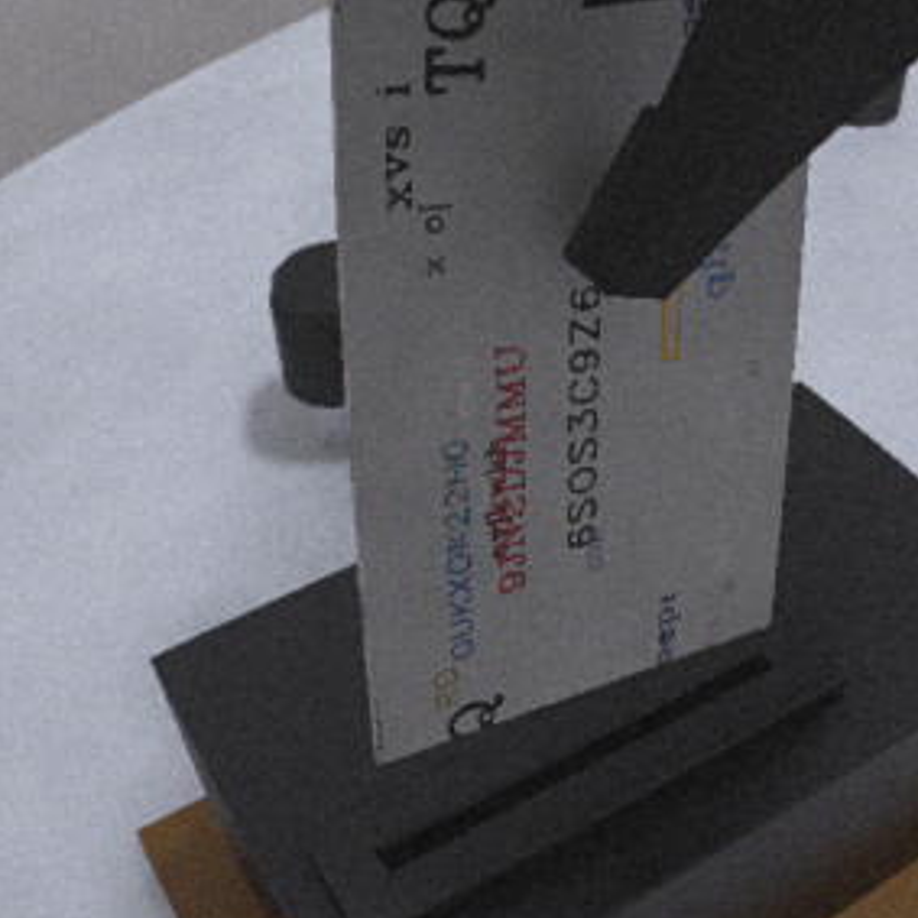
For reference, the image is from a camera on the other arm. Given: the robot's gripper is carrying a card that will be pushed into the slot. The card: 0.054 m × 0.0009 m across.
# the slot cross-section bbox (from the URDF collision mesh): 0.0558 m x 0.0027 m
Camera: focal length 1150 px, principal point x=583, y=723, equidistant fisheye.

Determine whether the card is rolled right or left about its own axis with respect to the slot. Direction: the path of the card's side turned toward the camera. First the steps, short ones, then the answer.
Across its tip, its midline runs from x=389, y=760 to x=759, y=627
Matched to the slot, that would run from x=385, y=756 to x=764, y=630
So it's rolled about 2° right
So: right

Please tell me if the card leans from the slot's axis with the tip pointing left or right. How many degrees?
right, 1°

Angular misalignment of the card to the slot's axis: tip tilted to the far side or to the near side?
near side

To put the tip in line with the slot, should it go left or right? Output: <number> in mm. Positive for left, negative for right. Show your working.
Tip at x=593, y=686, slot at x=589, y=751
Gap along the axis ≈ 12.4 mm
Pushed straight in, it lands at x=589, y=751
Its miss has a component of 0.6 px right
Scale that way ≈ 8.32 px/mm
Offset = 0.6 / 8.32 = 0.1 mm
So: 0.1
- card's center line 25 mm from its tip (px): x=597, y=475
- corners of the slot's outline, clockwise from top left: x=379, y=850, x=761, y=649, x=774, y=663, x=390, y=867
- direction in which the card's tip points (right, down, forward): [-0.02, 0.84, 0.54]
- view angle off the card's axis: 59°
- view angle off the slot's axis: 35°
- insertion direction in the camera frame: [-0.03, 0.60, 0.80]
